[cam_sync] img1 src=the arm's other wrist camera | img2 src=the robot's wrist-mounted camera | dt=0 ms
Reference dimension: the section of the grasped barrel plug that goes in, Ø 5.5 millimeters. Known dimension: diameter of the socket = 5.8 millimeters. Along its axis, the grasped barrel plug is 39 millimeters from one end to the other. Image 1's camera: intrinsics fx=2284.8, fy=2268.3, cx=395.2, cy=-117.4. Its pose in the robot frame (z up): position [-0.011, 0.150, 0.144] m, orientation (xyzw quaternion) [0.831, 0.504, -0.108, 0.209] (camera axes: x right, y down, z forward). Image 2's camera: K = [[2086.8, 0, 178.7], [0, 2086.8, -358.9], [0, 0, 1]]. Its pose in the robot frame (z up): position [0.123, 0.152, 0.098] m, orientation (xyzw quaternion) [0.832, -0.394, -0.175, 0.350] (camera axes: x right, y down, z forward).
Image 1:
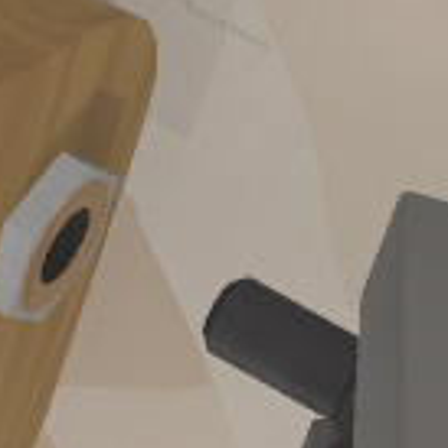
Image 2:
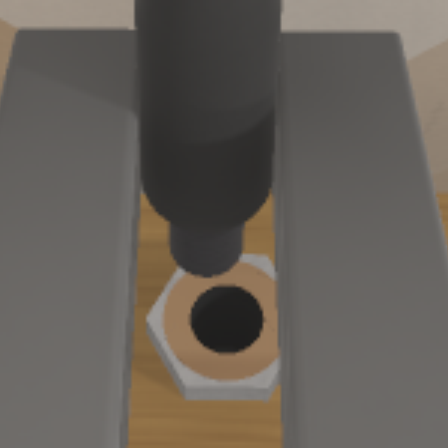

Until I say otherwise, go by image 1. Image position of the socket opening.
[65, 245]

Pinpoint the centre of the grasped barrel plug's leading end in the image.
[219, 308]

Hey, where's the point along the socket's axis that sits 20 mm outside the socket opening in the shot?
[324, 391]

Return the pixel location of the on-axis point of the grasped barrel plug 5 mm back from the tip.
[284, 345]

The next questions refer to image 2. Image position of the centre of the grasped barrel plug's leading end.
[206, 248]

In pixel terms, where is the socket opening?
[226, 319]

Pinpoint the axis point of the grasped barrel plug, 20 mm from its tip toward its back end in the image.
[207, 104]

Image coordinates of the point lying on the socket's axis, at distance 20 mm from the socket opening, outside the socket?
[229, 190]

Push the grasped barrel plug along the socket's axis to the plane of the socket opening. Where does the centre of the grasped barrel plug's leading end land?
[205, 319]

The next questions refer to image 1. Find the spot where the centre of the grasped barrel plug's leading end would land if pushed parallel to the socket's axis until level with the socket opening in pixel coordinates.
[71, 225]

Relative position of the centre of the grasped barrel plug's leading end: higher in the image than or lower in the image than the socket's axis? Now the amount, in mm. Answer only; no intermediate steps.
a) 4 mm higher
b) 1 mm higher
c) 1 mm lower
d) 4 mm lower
b

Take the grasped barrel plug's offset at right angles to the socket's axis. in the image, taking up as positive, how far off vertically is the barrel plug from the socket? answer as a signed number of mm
+1 mm

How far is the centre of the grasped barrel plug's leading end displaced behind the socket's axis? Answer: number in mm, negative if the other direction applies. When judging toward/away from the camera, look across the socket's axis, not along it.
-1
